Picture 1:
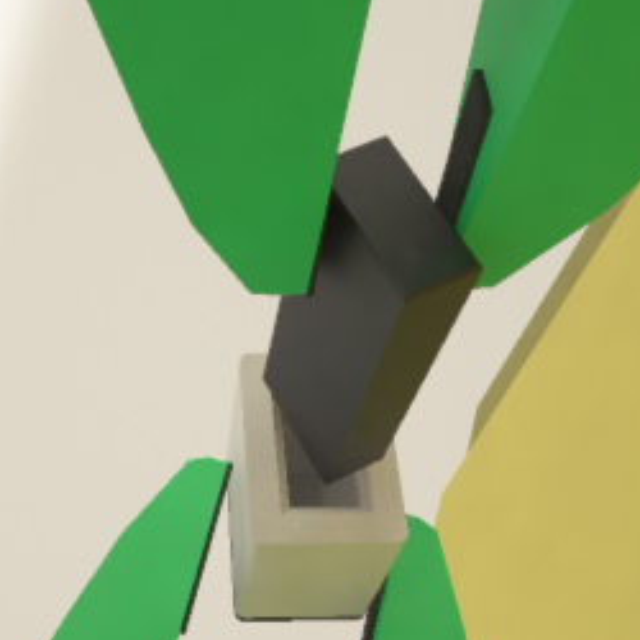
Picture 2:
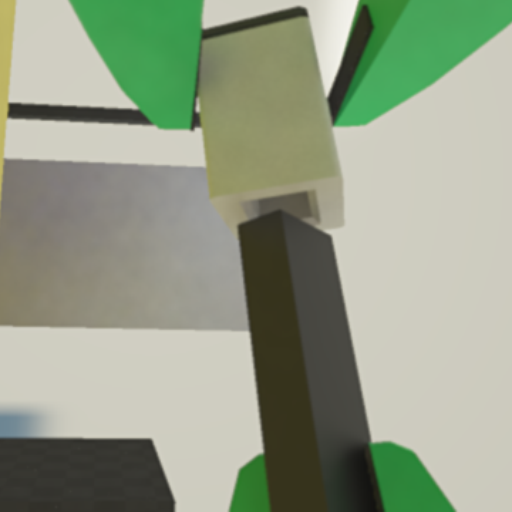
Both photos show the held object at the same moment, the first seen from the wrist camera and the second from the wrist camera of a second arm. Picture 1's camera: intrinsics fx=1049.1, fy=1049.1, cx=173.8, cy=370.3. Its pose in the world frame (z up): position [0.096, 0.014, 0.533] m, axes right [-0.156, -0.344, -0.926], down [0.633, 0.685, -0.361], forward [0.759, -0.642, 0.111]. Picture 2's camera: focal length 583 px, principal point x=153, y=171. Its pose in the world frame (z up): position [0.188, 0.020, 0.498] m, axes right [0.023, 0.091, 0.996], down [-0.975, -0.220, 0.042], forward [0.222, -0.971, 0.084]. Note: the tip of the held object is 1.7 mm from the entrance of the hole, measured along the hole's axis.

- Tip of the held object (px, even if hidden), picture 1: x=320, y=419
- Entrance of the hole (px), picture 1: x=319, y=443
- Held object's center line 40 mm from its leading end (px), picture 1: x=382, y=248
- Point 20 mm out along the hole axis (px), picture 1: x=344, y=361
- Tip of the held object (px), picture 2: x=285, y=228
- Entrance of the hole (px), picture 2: x=283, y=214
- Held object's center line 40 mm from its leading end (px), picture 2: x=327, y=497
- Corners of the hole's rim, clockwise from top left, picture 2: x=248, y=203, x=307, y=193, x=313, y=224, x=263, y=231
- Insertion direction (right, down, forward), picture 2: [-0.07, -0.92, 0.38]
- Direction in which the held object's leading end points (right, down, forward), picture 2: [-0.04, -0.89, 0.46]
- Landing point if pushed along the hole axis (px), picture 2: x=284, y=218
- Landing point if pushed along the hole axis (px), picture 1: x=318, y=426

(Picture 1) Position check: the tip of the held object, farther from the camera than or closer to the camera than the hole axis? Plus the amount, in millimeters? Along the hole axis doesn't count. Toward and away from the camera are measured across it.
Farther, 2 mm

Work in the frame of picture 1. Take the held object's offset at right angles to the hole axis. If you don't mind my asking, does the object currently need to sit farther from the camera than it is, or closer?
closer

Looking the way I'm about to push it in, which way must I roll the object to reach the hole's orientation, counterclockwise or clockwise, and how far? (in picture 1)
Clockwise, 25°.

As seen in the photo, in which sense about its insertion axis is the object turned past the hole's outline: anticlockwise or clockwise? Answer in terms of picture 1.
anticlockwise

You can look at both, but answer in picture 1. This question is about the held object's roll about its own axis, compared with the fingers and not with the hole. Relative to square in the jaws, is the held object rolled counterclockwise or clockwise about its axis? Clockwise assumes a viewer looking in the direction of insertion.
Counterclockwise

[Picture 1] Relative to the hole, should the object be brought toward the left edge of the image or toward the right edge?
It should be brought toward the right edge.

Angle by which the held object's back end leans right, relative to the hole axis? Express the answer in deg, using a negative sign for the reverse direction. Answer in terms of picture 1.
+2

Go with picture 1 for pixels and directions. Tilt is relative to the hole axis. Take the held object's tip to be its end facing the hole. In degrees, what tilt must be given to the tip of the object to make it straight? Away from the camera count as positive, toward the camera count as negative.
-4°

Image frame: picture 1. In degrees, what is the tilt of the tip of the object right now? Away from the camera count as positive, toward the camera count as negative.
+4°

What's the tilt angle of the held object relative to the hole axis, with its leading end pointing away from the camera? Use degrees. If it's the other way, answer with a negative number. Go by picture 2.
+5

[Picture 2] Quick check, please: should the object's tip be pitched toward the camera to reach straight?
Yes
